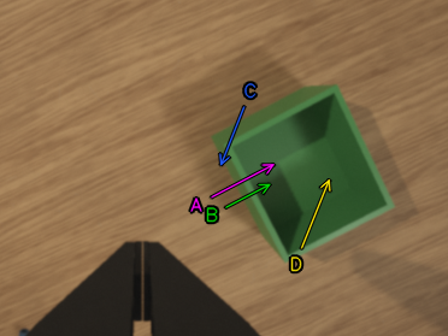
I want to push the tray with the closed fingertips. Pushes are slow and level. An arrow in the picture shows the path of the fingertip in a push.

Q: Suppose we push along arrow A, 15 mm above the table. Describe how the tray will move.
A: It slides, and turns clockwise by about 15° (seen from above).
